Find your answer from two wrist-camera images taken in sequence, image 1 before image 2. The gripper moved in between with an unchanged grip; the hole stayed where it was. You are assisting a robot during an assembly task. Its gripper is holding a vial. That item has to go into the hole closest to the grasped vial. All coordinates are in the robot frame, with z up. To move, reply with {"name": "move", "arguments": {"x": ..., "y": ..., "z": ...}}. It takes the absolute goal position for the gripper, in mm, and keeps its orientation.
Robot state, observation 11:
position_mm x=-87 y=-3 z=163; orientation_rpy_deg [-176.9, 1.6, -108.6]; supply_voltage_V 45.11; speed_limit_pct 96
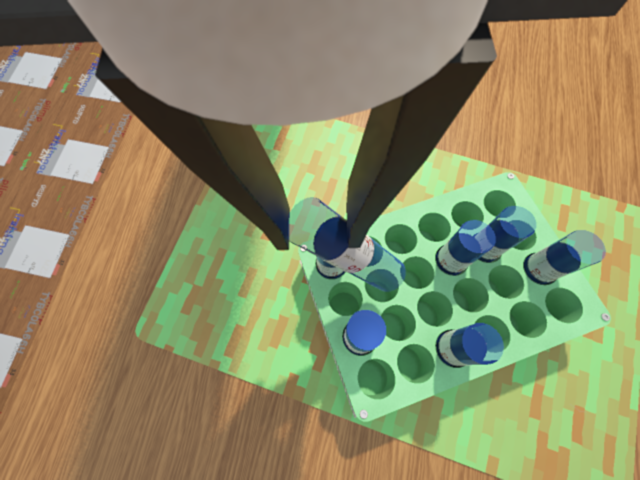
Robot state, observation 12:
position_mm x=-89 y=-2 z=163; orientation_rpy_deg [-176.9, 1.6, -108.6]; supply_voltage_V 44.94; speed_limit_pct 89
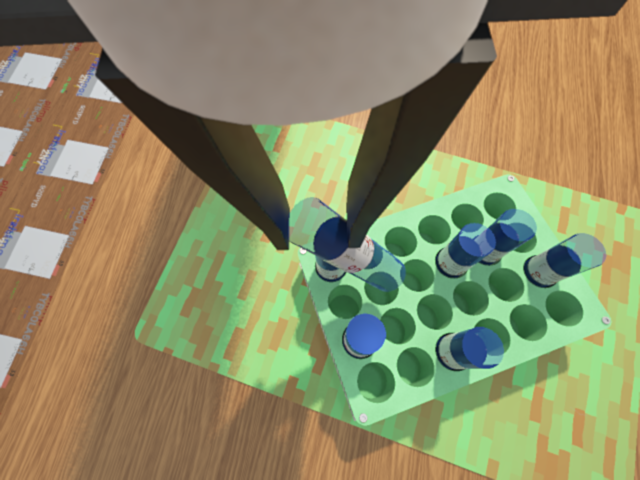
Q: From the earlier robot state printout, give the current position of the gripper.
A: x=-89 y=-2 z=163
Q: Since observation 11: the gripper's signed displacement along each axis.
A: x=-2 y=1 z=0
